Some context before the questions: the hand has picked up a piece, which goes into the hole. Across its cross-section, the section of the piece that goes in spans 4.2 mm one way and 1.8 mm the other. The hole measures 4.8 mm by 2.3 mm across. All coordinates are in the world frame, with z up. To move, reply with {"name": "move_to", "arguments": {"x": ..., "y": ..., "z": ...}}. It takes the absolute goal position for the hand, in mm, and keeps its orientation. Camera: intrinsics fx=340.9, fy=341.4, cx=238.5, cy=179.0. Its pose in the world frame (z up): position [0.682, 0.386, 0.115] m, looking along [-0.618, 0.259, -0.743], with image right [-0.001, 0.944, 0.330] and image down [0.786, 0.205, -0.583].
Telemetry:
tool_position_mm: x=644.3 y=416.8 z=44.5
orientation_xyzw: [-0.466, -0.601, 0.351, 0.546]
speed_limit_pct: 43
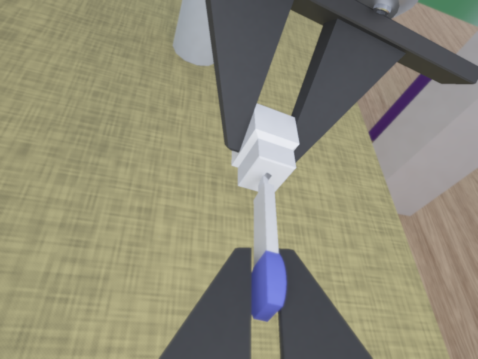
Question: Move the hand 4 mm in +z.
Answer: {"name": "move_to", "arguments": {"x": 644.3, "y": 416.8, "z": 48.5}}
